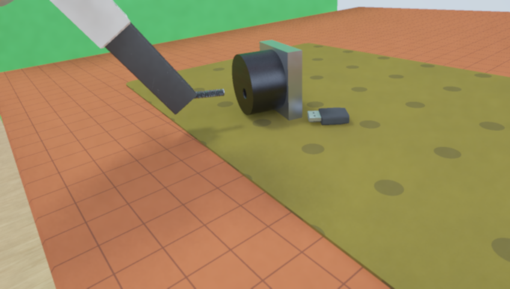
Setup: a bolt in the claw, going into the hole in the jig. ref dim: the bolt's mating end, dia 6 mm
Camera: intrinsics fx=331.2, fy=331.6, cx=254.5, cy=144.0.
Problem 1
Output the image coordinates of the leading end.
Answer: (223,92)

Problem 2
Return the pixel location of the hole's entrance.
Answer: (244,93)

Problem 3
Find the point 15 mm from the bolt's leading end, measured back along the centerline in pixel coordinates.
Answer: (204,94)

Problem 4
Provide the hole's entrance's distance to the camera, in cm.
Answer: 26.9 cm

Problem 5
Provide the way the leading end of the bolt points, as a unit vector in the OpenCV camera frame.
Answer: [0.95, -0.14, 0.29]

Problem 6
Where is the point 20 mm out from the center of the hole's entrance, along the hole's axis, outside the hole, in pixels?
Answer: (220,97)

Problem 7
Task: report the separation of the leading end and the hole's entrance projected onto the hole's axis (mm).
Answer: 17.6

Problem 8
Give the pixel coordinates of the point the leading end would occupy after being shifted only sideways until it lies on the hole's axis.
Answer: (223,97)

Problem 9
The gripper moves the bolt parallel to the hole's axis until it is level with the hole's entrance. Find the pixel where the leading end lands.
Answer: (245,88)

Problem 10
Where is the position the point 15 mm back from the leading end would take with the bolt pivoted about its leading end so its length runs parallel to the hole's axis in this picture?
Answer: (204,95)

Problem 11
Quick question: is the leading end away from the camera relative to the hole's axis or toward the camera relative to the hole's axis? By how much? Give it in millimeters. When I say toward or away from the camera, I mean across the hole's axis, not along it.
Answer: Hard to tell from this view: somewhere between 7.0 mm toward and 5.0 mm away. A closer look or another angle would help.

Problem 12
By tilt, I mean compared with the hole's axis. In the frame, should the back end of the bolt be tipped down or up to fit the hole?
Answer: down

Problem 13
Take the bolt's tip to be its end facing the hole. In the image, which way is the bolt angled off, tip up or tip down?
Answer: Tip down

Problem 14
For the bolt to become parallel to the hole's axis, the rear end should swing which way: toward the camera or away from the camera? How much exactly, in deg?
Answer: Can't tell exactly from this view: probably between 19 degrees toward and 12 degrees away. I'd look again from closer, or from another side.
